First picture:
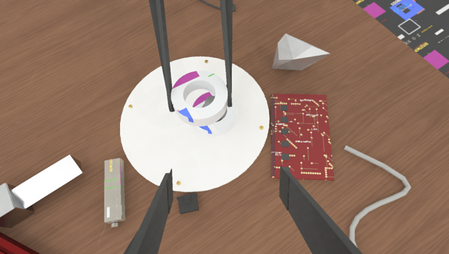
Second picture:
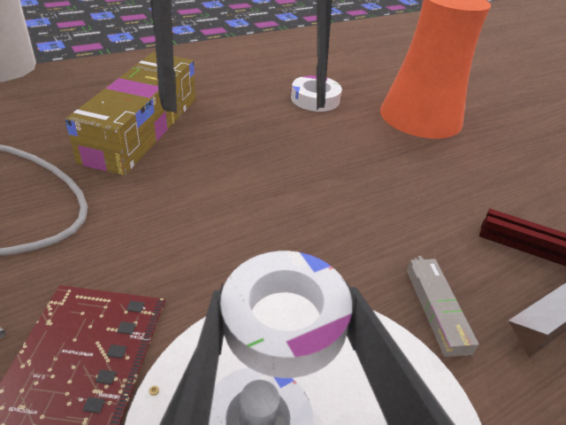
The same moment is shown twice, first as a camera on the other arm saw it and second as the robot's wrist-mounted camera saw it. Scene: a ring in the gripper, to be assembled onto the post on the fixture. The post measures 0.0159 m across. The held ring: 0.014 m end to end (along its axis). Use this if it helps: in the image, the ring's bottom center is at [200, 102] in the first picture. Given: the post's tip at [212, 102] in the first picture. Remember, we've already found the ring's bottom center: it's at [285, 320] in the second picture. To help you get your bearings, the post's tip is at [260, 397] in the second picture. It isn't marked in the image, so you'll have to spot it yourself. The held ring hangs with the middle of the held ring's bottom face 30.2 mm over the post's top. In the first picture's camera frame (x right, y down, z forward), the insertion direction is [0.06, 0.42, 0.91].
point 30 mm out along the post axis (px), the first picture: [209, 86]
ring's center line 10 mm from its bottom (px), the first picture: [199, 96]
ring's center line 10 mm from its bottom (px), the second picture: [286, 305]
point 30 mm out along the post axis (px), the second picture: [264, 356]
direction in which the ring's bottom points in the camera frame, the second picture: [-0.03, 0.74, 0.67]
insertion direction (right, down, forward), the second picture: [-0.08, 0.75, 0.66]
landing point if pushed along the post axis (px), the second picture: [279, 363]
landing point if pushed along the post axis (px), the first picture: [205, 117]
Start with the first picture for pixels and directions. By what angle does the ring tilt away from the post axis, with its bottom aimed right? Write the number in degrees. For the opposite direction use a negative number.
-2.9
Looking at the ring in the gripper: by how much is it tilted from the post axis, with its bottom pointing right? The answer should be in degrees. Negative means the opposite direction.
-2.9
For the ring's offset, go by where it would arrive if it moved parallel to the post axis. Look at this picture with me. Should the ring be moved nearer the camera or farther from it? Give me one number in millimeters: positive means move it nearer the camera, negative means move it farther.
-14.2 mm
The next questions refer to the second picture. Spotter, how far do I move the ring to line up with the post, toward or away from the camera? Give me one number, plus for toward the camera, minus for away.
+16.6 mm
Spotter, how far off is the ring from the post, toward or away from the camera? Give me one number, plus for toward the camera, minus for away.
-16.6 mm
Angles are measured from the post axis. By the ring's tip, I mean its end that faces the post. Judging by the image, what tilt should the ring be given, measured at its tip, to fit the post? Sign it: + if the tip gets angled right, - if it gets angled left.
-2.7°
